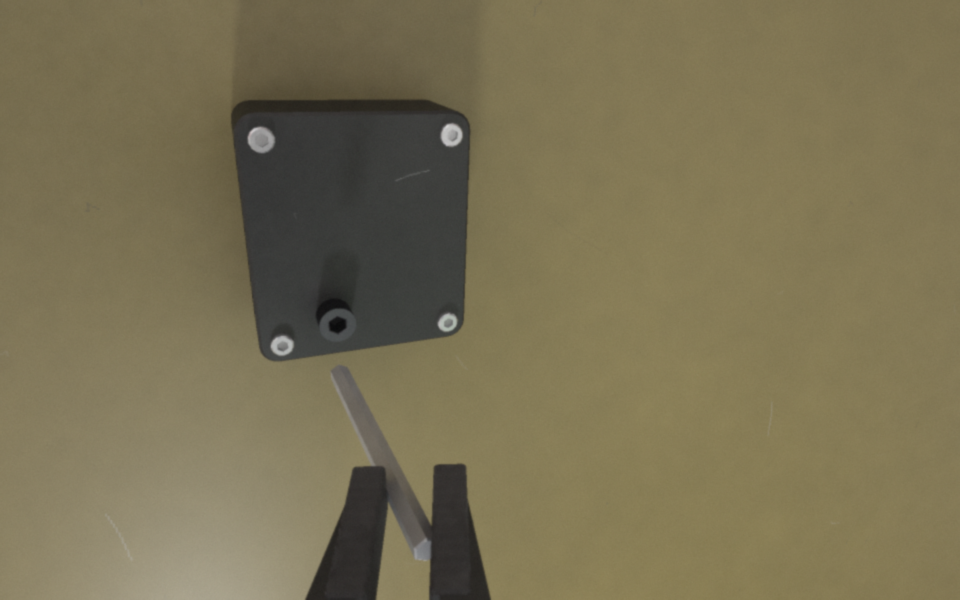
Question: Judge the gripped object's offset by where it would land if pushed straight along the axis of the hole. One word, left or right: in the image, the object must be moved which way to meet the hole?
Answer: right
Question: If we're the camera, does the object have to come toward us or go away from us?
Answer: toward us
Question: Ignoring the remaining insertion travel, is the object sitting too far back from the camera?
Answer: Yes.
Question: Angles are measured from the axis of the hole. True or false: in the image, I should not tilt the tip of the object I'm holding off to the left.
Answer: True
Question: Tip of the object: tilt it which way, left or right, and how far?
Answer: 3° to the right
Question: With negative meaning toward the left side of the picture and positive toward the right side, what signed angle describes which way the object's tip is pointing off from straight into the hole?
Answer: -3°
